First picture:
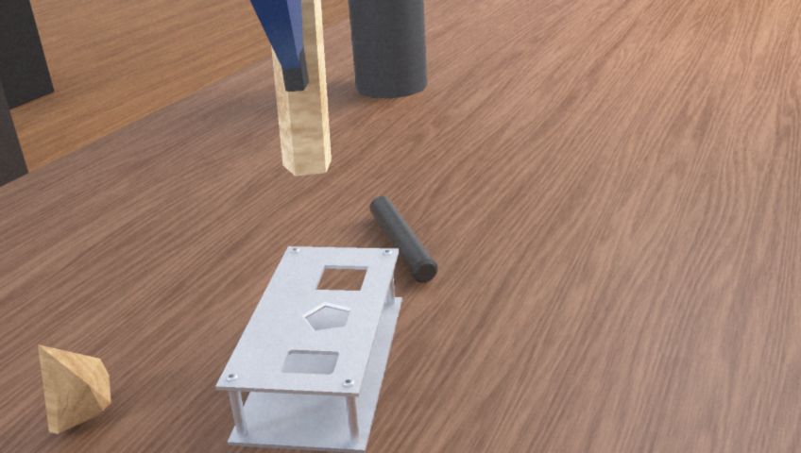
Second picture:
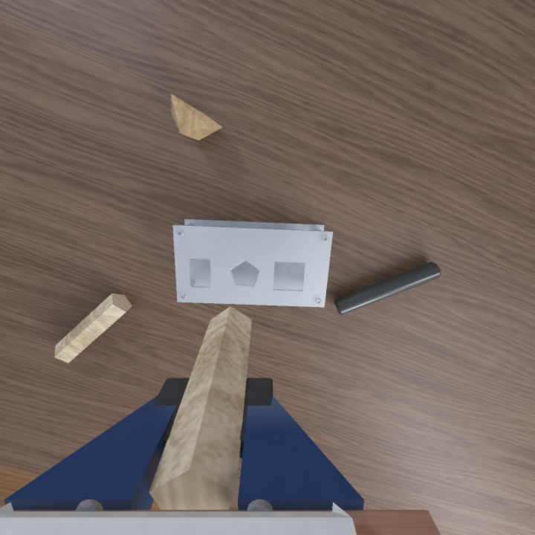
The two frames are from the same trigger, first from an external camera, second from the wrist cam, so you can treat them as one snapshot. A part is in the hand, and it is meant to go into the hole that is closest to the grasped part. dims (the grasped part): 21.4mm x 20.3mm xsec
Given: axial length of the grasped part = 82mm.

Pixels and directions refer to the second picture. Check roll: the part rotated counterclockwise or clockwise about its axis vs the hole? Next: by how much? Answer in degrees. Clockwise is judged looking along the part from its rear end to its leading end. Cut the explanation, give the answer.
3 degrees counterclockwise
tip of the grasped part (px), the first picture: (308, 165)
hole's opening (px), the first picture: (327, 316)
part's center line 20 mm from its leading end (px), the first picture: (304, 123)
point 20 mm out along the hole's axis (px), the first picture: (323, 281)
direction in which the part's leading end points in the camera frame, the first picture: [0.02, 0.88, 0.48]
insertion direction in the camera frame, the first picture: [0.06, 0.88, 0.48]
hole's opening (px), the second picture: (244, 275)
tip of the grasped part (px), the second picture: (231, 325)
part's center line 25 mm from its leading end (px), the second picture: (225, 355)
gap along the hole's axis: 81.1 mm
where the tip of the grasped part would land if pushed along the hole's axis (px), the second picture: (242, 274)
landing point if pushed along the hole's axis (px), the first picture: (326, 318)

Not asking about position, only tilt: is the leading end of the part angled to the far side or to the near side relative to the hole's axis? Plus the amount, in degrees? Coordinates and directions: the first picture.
1 degree to the far side
